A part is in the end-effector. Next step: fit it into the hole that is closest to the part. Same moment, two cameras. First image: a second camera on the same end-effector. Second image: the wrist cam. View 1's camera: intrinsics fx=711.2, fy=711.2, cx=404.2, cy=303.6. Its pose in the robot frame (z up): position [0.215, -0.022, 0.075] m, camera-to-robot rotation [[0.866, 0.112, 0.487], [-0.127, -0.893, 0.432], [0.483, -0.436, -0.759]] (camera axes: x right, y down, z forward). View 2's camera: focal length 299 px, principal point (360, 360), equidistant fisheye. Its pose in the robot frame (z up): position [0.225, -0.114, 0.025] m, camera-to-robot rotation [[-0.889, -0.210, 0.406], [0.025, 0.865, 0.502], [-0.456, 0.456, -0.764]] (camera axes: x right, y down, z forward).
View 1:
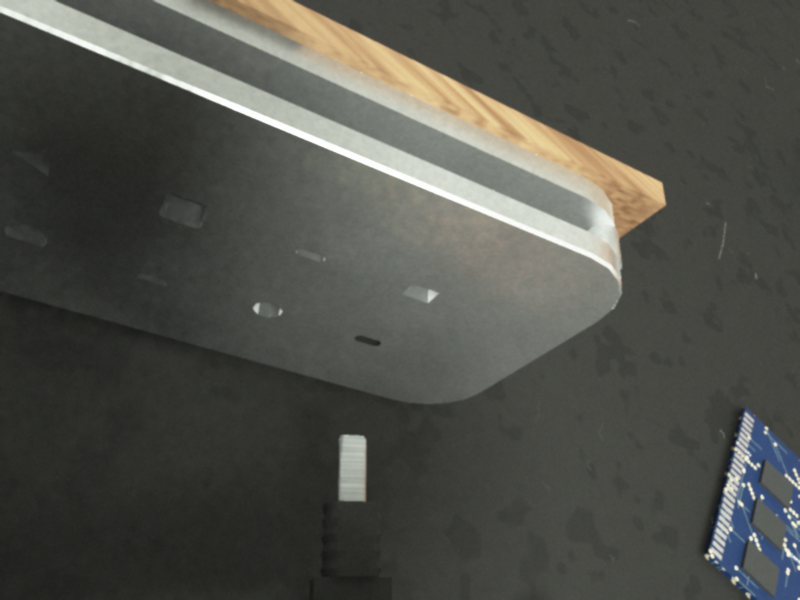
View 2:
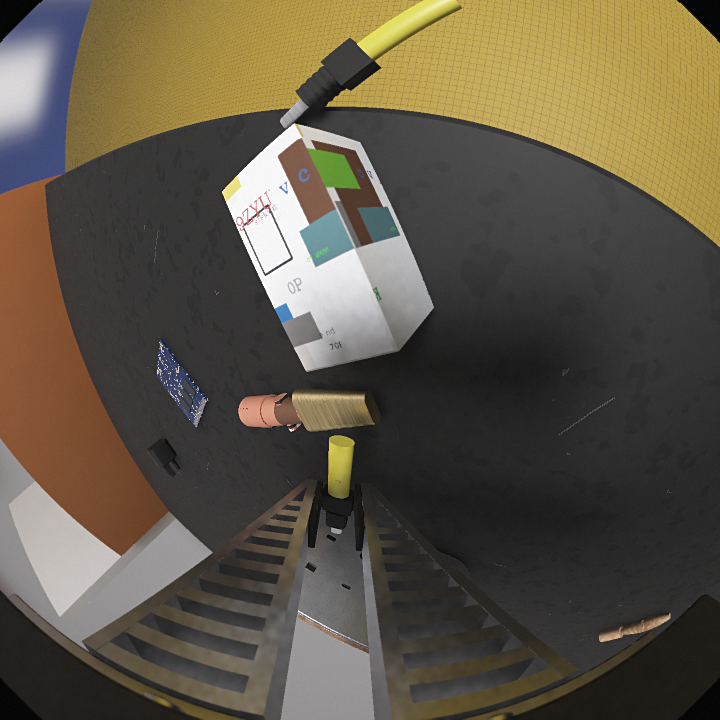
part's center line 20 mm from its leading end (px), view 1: (350, 569)
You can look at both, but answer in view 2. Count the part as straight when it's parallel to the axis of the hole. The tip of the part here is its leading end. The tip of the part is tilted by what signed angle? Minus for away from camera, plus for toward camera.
+5°
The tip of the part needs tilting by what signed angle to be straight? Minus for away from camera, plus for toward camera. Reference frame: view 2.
-5°
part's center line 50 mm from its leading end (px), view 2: (340, 460)
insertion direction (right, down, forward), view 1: [0.06, -0.85, 0.52]
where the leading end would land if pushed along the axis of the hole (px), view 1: (363, 329)
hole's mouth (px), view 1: (367, 340)
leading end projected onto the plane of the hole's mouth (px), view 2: (332, 545)
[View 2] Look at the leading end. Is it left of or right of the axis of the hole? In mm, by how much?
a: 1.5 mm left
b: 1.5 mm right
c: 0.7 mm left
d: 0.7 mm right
b
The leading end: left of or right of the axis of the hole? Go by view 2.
right
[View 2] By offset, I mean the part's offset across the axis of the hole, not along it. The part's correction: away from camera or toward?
Away from the camera.
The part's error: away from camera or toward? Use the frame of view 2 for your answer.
Toward the camera.
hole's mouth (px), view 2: (331, 538)
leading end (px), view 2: (336, 532)
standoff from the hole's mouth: 19.7 mm
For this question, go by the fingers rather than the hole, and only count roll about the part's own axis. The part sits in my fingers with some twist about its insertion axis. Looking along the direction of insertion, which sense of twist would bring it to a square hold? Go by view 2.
Counterclockwise
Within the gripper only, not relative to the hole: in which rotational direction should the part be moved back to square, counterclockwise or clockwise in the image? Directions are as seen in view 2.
Counterclockwise
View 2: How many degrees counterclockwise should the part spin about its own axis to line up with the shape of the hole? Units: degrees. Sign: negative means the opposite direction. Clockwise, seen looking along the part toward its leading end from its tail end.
-15
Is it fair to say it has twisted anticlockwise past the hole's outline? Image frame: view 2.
Yes
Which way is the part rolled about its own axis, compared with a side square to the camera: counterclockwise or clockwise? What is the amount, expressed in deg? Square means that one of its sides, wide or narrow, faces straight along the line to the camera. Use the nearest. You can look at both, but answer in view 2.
Unclear from this view: somewhere between 25 deg clockwise and 5 deg counterclockwise. I'd look again from closer, or from another side.
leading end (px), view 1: (352, 436)
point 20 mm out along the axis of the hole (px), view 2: (335, 523)
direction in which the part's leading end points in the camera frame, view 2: [-0.08, 0.87, 0.49]
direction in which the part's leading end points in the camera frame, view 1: [-0.02, -0.90, 0.43]
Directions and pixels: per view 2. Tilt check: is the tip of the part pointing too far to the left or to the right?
right
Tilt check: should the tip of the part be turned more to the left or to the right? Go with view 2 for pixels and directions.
left
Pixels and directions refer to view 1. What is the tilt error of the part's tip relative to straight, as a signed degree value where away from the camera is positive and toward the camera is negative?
-6°
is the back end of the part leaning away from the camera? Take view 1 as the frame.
yes
